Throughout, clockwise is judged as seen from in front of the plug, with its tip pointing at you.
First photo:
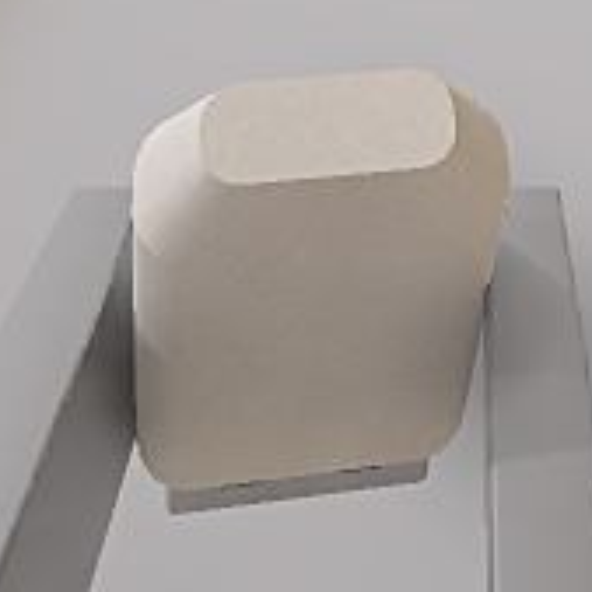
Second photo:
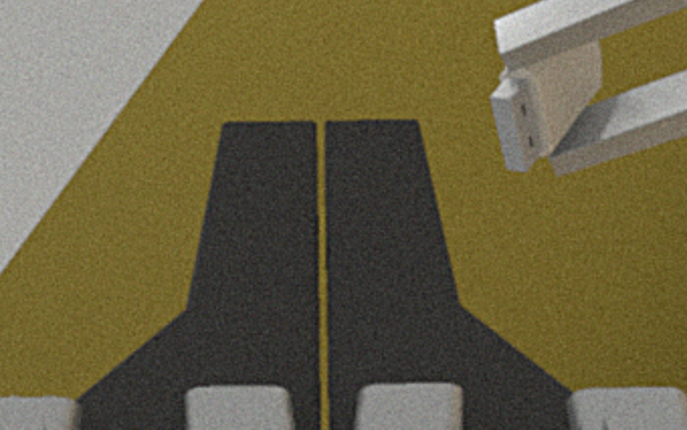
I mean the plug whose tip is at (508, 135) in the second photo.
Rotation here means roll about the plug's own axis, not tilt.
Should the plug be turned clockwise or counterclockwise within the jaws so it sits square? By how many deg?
9° counterclockwise

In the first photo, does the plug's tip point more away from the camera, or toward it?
away
